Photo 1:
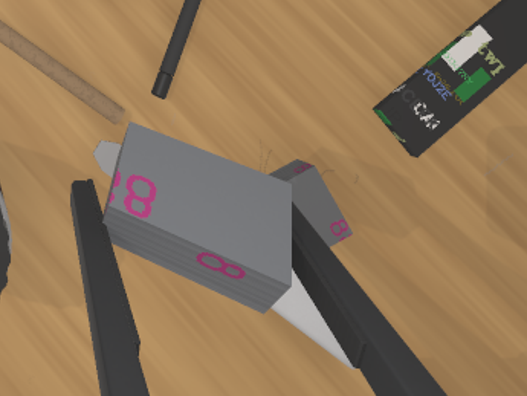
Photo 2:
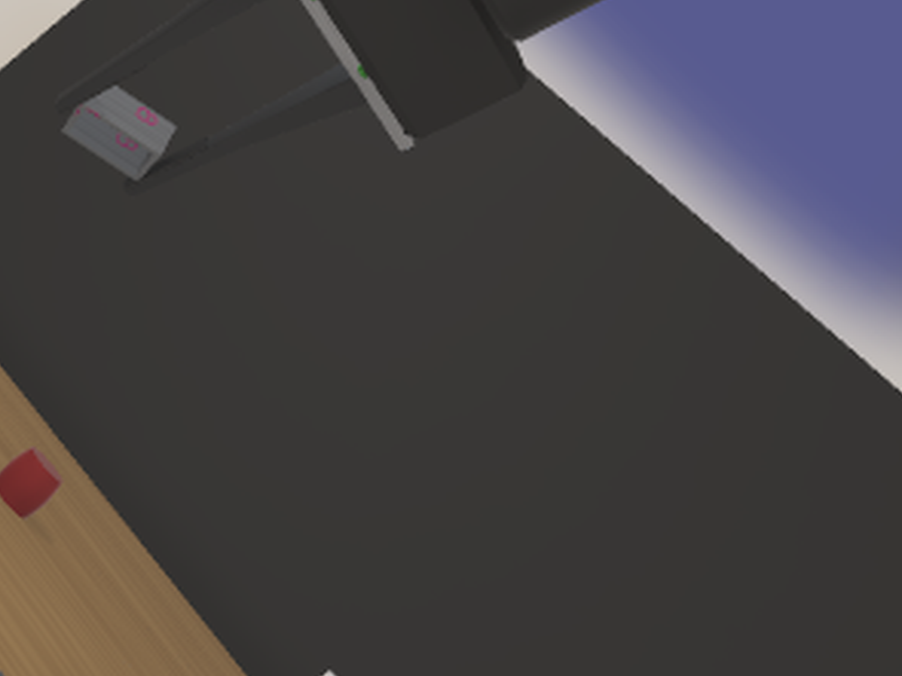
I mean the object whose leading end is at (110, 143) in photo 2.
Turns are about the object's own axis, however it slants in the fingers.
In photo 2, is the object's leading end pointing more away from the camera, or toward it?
Toward
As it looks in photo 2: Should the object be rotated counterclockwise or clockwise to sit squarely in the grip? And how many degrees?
Clockwise, 25 degrees
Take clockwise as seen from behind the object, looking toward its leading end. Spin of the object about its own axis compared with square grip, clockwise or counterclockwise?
Clockwise
